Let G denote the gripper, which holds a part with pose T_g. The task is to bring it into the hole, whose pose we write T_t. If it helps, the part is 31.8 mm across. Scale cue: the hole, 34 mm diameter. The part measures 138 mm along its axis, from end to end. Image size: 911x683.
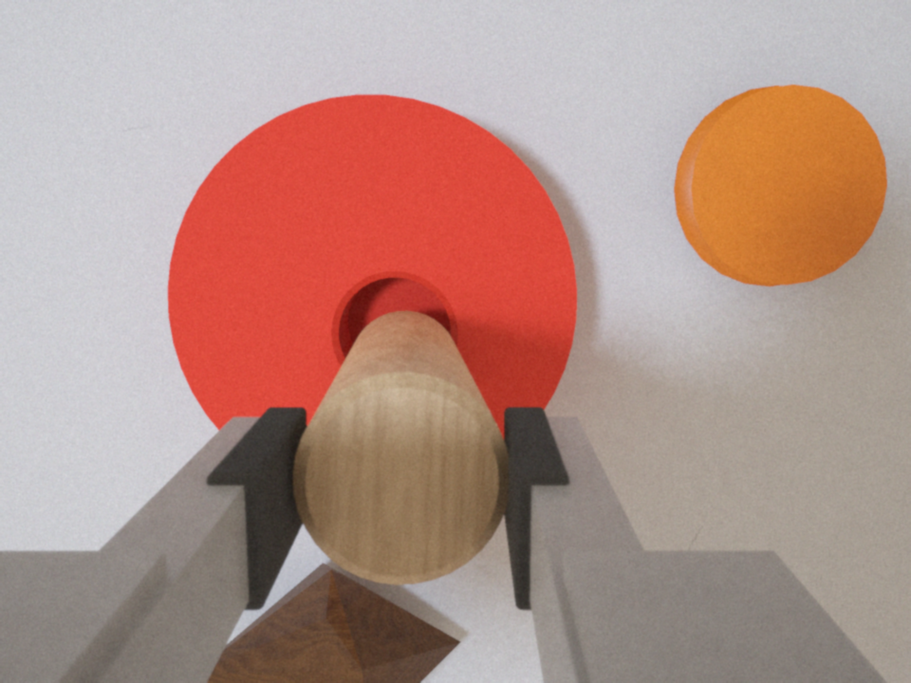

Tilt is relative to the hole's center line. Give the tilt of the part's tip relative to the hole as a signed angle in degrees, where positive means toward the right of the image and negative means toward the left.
-2°
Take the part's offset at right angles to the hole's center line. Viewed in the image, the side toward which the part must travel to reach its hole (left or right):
Left
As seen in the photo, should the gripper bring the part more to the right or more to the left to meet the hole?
It should bring it more to the left.
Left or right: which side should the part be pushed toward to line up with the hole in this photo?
left
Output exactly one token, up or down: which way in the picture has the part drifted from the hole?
down
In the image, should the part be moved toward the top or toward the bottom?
Top
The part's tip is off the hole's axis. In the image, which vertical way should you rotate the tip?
Up
